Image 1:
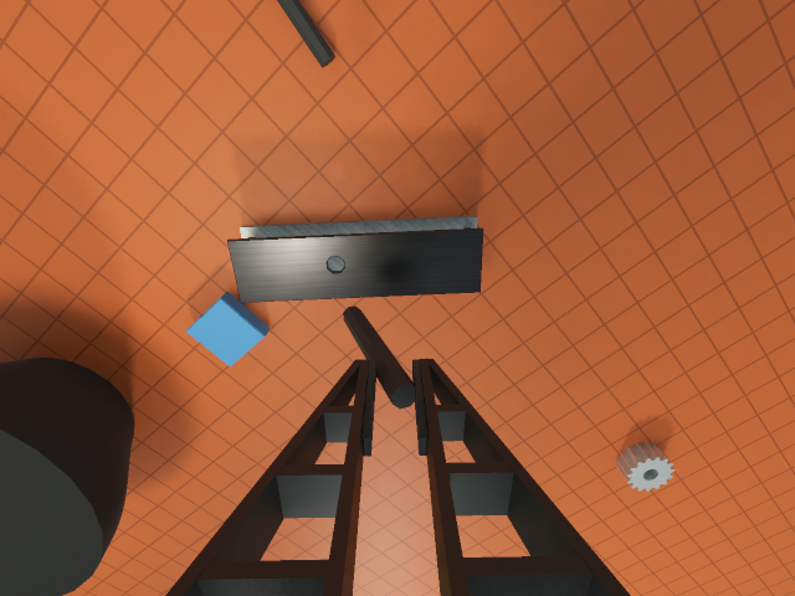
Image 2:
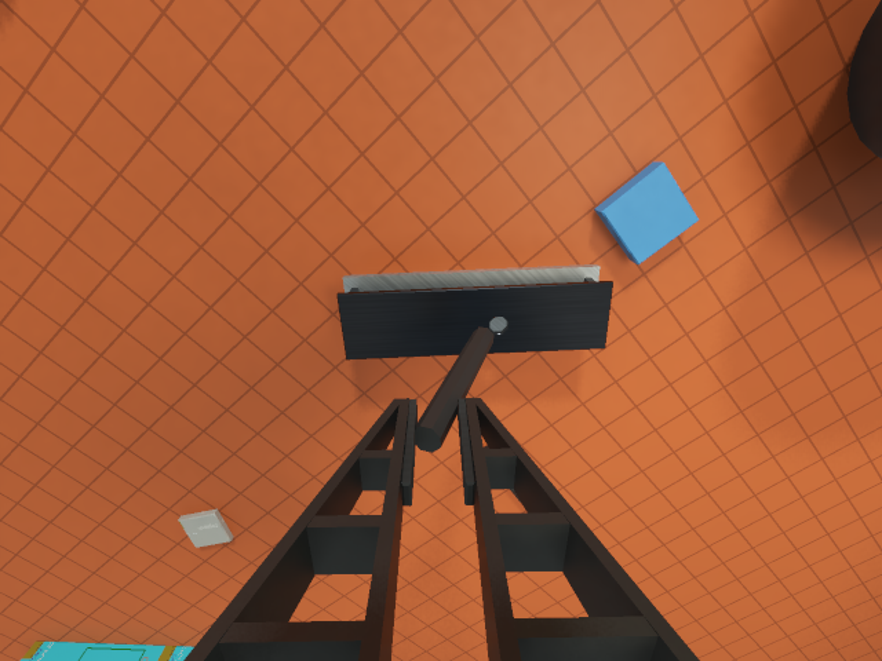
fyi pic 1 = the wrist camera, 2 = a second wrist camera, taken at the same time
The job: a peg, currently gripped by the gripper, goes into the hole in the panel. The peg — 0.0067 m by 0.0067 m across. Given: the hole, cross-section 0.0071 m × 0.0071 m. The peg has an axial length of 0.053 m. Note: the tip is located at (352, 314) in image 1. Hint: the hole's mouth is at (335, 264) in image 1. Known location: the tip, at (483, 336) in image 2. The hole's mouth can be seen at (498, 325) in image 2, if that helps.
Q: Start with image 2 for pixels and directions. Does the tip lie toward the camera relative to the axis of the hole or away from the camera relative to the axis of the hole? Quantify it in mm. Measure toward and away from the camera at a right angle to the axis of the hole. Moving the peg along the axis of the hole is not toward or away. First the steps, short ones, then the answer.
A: Image 2: tip at (483, 336), hole at (498, 325)
Image 1: tip at (352, 314), hole at (335, 264)
Let g be the gap along the axis, d the offset away from image 2's camera, and s the offset to the right in image 2
s ≈ -6.3 mm
In image 2 it looks 1.8 mm out along the axis: 0.41 g + 0.91 d + 0.04 s = 1.8
In image 1 it looks 14.4 mm out along the axis: 0.35 g - 0.68 d + 0.64 s = 14.4
Solving: g = 30.4 mm, d = -11.4 mm
=> toward, 11.4 mm
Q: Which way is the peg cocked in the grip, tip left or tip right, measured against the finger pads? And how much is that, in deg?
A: right, 20°
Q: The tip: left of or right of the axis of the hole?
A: left
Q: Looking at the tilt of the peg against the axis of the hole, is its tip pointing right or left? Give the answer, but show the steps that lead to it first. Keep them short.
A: Tip at (483, 336)
50 mm back along its center line: (430, 431)
If it were straight, that would be at (507, 431)
The difference has a component of 74.1 px left
At about 4.49 px/mm, that's 74.1 / 4.49 = 16.5 mm
Its tail end leans asin(16.5 / 50) = 19° that way, so its tip points right
=> right
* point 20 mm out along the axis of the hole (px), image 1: (328, 281)
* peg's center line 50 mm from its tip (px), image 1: (400, 389)
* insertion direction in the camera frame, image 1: [-0.01, -0.40, 0.92]
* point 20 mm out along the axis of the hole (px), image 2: (506, 347)
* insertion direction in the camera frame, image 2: [-0.01, -0.40, 0.92]
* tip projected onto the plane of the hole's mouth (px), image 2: (475, 304)
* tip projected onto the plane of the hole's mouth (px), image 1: (358, 284)
